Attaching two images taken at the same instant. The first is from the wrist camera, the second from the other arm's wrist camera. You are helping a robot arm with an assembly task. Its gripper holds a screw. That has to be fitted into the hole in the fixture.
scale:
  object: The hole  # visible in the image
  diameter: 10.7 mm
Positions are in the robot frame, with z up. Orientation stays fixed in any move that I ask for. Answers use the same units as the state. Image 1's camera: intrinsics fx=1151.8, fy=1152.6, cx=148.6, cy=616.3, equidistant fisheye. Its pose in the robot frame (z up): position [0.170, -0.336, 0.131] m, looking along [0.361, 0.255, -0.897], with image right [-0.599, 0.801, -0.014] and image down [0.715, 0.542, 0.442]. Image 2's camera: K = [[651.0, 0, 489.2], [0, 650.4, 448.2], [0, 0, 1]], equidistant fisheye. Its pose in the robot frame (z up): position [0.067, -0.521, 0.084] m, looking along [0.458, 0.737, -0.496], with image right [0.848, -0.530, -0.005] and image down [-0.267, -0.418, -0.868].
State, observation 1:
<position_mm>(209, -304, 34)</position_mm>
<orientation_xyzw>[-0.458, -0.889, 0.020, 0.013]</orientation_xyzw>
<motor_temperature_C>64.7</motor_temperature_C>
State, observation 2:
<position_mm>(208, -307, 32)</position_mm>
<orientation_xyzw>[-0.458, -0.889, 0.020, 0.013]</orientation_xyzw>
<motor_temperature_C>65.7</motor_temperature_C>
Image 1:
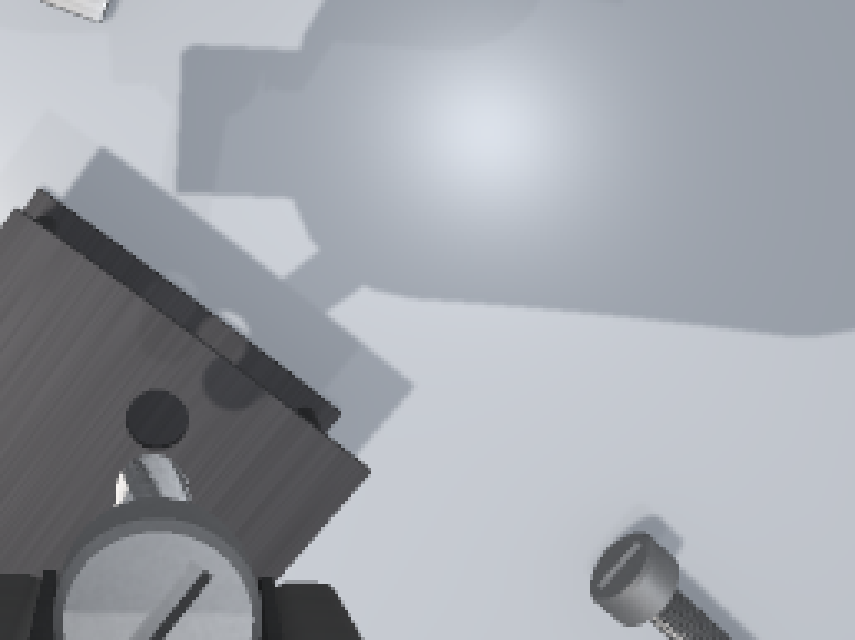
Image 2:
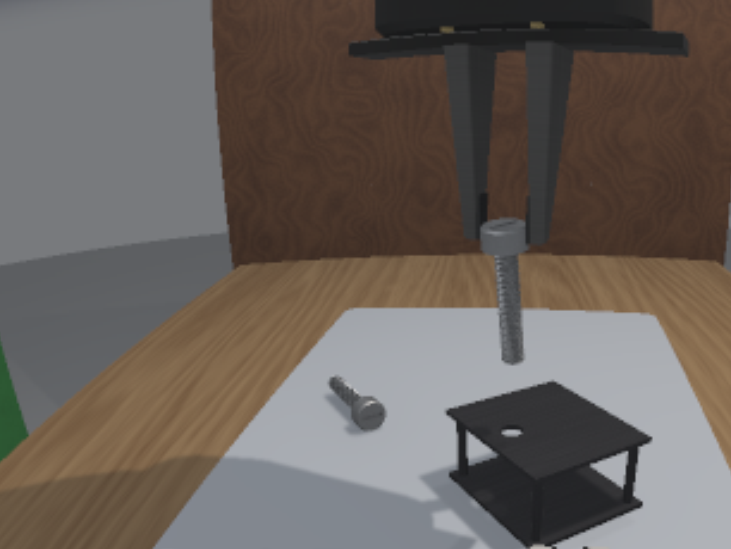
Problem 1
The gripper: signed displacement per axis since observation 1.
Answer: (-1, -3, -2)

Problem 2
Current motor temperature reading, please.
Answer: 65.7 C
